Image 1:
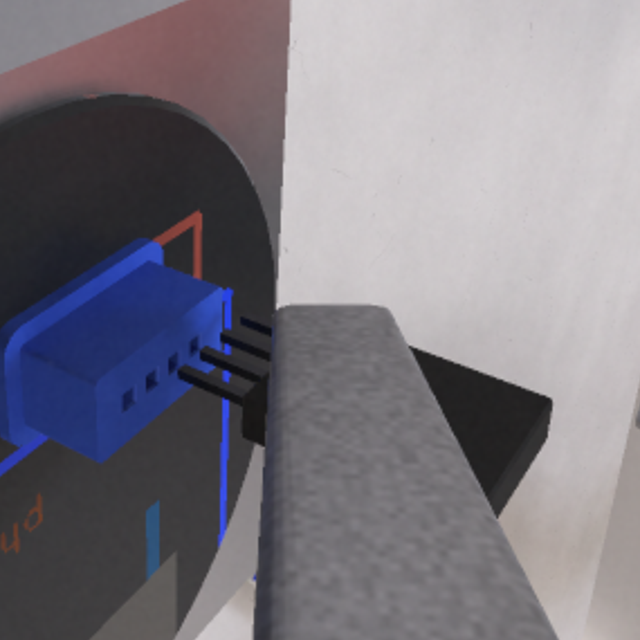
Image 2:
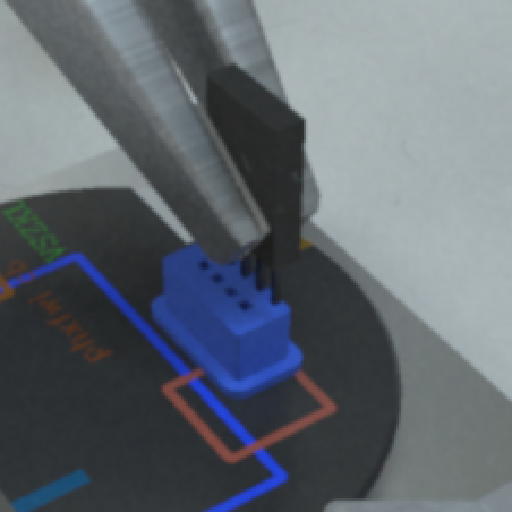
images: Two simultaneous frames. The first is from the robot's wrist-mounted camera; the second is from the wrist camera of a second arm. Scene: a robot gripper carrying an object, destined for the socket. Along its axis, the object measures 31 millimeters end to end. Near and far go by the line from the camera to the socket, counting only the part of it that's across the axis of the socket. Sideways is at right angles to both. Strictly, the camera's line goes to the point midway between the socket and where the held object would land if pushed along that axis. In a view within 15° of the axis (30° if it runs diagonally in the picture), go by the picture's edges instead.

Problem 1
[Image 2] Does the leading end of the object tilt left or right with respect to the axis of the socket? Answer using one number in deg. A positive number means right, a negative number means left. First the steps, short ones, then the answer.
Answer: Leading end at (253, 282)
30 mm back along its center line: (255, 99)
If it were straight, that would be at (255, 99)
The difference has a component of 0.0 px left
At about 8.0 px/mm, that's 0.0 / 8.0 = 0.0 mm
Its back end leans asin(0.0 / 30) = 0° that way
Answer: 0
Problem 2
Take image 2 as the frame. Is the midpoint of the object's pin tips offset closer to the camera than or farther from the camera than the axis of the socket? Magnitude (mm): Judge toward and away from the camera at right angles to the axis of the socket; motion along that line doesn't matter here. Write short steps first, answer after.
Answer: Image 2: leading end at (253, 282), socket at (225, 284)
Image 1: leading end at (213, 343), socket at (163, 370)
Let g be the gap along the axis, d the offset away from image 2's camera, and s the offset to the right in image 2
s ≈ 3.9 mm
In image 2 it looks 0.3 mm out along the axis: 0.75 g + 0.66 d - 0.01 s = 0.3
In image 1 it looks 3.3 mm out along the axis: 0.87 g - 0.48 d - 0.07 s = 3.3
Solving: g = 2.7 mm, d = -2.6 mm
Answer: 2.6 mm closer
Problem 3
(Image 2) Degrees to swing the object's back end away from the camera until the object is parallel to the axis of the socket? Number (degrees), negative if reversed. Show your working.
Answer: Leading end at (253, 282)
30 mm back along its center line: (255, 99)
If it were straight, that would be at (255, 99)
The difference has a component of 0.0 px farther from the camera
At about 4.7 px/mm, that's 0.0 / 4.7 = 0.0 mm
Its back end leans asin(0.0 / 30) = 0° that way
Answer: 0
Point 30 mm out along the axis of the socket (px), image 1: (458, 499)
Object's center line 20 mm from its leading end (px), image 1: (401, 420)
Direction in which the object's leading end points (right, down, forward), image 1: [-0.82, -0.25, 0.51]
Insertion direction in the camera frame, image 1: [-0.82, -0.25, 0.51]
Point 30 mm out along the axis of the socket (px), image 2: (224, 105)
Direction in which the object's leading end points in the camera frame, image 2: [0.00, 0.64, 0.77]
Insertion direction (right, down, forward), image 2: [0.00, 0.64, 0.77]
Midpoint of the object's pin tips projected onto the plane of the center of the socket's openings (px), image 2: (252, 296)
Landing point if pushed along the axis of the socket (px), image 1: (190, 334)
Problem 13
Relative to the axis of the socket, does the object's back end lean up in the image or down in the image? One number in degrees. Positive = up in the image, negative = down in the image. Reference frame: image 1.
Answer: 0
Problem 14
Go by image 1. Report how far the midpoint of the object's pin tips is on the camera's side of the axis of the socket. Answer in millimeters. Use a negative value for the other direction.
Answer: -2.1
